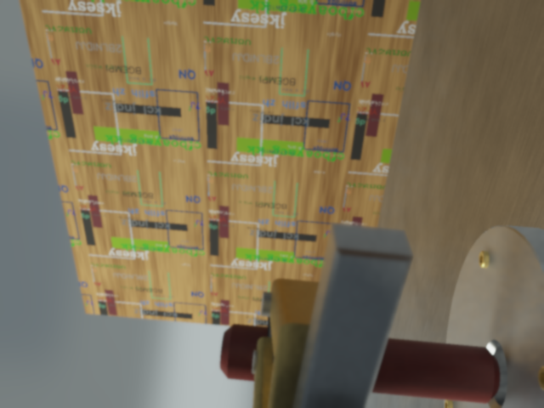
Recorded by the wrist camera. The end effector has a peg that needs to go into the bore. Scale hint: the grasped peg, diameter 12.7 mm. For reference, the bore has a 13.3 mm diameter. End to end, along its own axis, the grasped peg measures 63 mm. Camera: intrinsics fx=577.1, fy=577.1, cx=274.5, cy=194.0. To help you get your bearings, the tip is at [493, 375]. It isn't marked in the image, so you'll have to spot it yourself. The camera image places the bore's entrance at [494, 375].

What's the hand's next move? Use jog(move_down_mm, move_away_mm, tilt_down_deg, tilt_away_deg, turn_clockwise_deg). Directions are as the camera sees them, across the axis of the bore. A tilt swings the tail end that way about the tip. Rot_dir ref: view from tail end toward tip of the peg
jog(-0.1, -0.2, 0, 0, 0)
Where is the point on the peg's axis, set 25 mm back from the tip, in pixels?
[385, 365]
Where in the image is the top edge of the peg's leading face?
[493, 356]
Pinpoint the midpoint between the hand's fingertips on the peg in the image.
[285, 338]
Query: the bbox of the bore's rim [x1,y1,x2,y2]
[484, 345, 505, 405]
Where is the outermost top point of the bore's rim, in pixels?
[493, 345]
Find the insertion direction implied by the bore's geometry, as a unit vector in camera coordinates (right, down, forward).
[1.00, 0.08, -0.03]
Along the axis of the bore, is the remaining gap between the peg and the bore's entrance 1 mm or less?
yes
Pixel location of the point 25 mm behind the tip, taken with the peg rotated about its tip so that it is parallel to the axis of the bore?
[385, 366]
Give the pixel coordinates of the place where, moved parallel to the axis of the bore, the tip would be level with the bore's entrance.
[494, 375]
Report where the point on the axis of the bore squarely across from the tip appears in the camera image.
[493, 375]
